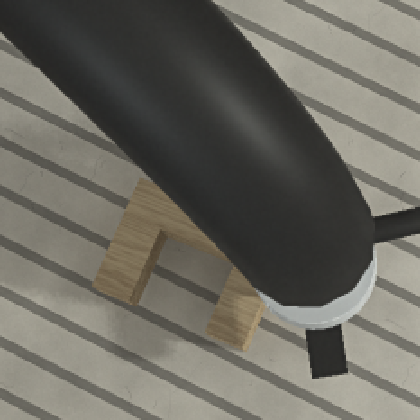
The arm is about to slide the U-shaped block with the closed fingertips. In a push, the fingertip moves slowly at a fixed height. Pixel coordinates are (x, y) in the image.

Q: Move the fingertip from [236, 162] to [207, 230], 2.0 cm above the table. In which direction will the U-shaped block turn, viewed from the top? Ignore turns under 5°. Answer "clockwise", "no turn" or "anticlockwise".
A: no turn
